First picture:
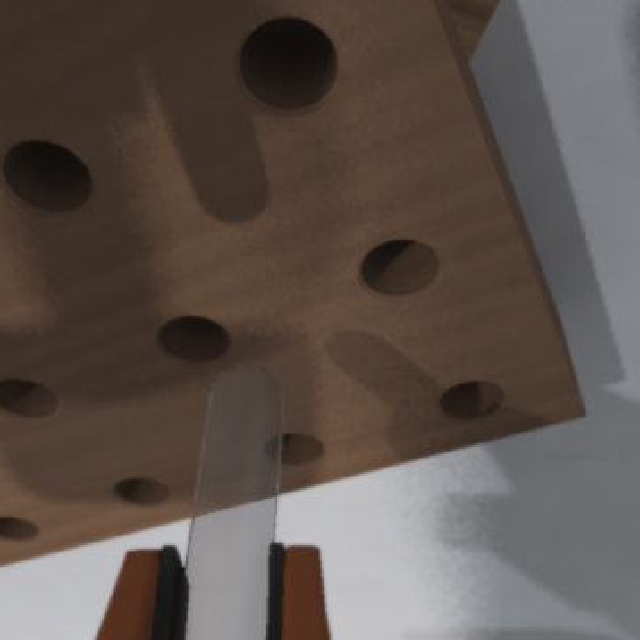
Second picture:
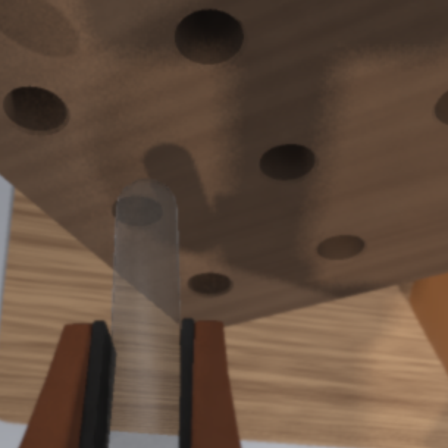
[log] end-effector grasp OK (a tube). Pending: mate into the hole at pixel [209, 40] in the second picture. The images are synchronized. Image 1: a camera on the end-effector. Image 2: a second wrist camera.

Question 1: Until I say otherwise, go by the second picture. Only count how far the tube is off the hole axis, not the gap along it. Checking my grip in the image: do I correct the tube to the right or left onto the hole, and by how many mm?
Right, 9 mm
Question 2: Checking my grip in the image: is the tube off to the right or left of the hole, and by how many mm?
Left, 9 mm
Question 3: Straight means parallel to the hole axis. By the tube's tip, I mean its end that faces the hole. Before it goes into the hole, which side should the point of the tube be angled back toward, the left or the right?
It should be angled back toward the right.
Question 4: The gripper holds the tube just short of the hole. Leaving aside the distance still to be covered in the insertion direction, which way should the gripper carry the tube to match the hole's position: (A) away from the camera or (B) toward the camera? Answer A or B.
B
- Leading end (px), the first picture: [250, 372]
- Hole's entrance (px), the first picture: [194, 342]
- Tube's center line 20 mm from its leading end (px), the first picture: [234, 521]
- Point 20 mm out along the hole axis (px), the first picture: [181, 458]
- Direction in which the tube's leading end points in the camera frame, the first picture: [0.04, -0.78, 0.62]
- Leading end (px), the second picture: [146, 185]
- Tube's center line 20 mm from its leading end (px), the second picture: [146, 306]
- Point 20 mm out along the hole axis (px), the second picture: [211, 140]
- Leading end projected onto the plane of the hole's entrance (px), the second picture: [151, 106]
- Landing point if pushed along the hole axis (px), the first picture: [255, 276]
